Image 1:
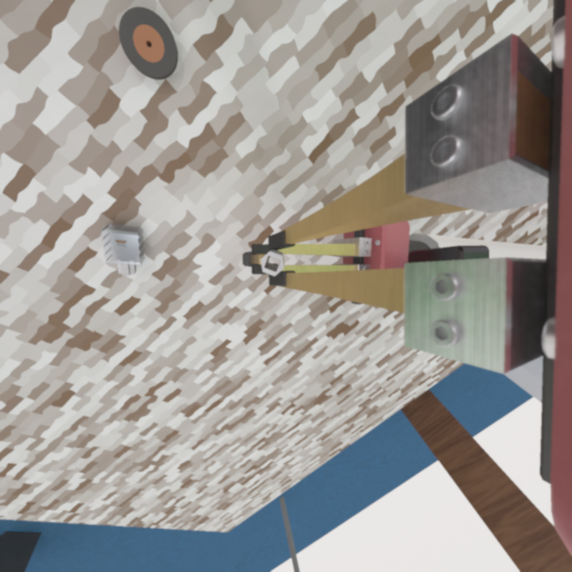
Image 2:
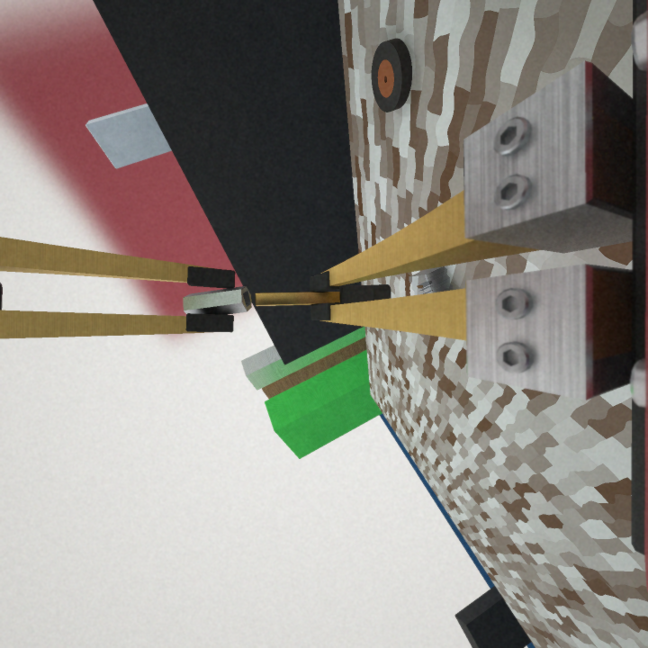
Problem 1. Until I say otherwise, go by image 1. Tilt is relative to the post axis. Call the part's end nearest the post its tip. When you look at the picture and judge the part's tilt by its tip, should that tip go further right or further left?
The tip should go further left.

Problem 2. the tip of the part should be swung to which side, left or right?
left

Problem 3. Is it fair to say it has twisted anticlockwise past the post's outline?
No

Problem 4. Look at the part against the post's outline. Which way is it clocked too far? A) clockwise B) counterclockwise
A

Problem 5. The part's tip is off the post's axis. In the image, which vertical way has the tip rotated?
Up

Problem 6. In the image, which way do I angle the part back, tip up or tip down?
Tip down

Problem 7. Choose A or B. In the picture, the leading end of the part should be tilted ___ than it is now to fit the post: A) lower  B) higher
A

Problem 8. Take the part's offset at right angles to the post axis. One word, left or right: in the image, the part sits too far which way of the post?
right

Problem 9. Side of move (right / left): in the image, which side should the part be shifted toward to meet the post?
Left

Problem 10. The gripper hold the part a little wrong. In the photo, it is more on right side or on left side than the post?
Right side
